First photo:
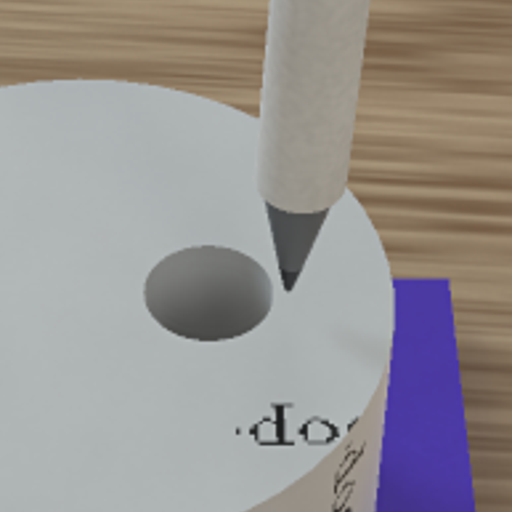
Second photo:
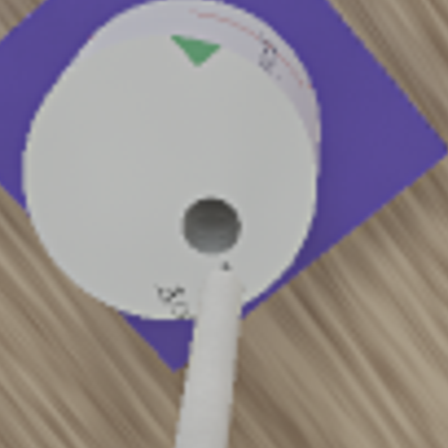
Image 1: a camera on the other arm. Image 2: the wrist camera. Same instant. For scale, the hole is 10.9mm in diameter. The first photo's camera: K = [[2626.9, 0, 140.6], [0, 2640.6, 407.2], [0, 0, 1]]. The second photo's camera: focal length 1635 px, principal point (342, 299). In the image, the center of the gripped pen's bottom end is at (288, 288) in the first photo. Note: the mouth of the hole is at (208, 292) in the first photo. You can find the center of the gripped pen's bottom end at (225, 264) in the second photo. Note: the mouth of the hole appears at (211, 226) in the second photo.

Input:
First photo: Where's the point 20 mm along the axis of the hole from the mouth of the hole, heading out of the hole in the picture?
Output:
(213, 116)

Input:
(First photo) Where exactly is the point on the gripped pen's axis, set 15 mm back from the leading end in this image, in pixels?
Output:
(302, 156)

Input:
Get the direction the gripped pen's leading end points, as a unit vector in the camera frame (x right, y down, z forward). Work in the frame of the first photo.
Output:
[-0.03, 0.65, 0.76]

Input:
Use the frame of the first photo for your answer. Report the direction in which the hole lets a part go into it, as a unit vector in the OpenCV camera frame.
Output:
[0.00, 0.65, 0.76]

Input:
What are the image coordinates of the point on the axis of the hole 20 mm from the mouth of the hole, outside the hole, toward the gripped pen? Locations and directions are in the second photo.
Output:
(202, 262)

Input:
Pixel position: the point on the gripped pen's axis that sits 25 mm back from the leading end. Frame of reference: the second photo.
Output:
(218, 316)

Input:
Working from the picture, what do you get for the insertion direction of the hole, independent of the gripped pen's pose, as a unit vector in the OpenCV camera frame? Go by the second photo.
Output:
[0.00, -0.34, 0.94]

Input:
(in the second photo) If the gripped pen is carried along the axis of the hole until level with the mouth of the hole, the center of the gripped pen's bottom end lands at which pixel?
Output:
(226, 259)

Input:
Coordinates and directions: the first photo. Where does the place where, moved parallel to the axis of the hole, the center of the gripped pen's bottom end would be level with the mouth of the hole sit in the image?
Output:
(286, 309)

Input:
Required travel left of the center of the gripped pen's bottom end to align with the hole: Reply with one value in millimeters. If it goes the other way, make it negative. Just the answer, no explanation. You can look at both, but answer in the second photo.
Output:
+4.0

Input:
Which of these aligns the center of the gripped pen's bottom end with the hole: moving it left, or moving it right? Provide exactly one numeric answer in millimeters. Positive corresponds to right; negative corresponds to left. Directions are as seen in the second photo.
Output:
-4.0

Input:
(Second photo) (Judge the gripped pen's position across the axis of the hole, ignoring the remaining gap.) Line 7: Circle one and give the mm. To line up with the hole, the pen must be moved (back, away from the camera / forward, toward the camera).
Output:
Forward, toward the camera, 5.4 mm

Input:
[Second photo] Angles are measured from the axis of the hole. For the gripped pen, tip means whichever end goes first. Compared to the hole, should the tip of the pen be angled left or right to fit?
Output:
Right.

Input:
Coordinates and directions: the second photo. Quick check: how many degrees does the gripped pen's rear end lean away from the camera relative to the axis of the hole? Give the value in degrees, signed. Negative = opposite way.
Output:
+1.2

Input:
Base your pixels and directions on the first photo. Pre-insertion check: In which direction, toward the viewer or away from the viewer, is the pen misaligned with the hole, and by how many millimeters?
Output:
Toward the viewer, 1.6 mm

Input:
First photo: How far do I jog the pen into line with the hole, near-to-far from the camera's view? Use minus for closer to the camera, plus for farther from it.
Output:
+1.6 mm
